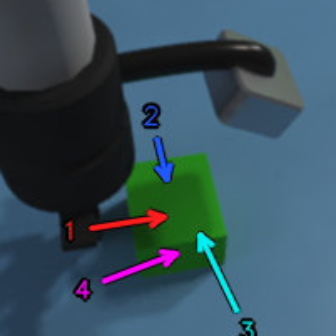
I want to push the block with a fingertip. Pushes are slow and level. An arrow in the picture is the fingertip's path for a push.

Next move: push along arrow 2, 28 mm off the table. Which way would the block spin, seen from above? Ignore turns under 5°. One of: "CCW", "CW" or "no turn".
no turn
